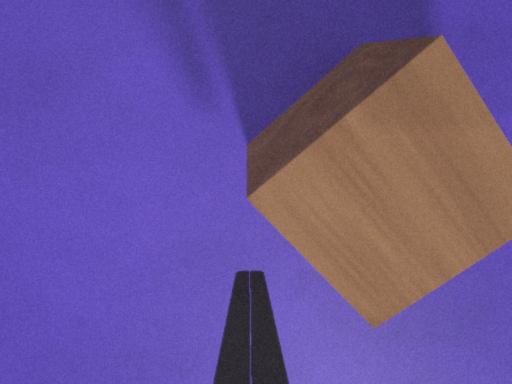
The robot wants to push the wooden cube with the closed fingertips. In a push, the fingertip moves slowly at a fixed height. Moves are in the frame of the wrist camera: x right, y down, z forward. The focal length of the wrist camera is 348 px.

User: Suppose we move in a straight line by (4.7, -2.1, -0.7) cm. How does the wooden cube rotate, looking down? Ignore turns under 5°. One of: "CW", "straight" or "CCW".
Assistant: CCW

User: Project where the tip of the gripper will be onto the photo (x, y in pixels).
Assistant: (377, 221)

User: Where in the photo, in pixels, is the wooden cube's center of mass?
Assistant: (367, 171)

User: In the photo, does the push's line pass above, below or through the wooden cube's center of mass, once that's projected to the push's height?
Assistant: Below it

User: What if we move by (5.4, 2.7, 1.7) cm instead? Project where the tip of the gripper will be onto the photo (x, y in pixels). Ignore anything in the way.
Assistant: (372, 326)

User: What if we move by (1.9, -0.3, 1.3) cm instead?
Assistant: (295, 261)

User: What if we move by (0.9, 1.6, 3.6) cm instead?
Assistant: (269, 289)

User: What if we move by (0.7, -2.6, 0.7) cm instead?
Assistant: (267, 208)

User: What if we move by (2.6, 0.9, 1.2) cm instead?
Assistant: (310, 288)

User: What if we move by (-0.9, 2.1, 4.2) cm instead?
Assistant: (233, 296)

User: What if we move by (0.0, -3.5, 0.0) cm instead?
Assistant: (249, 185)
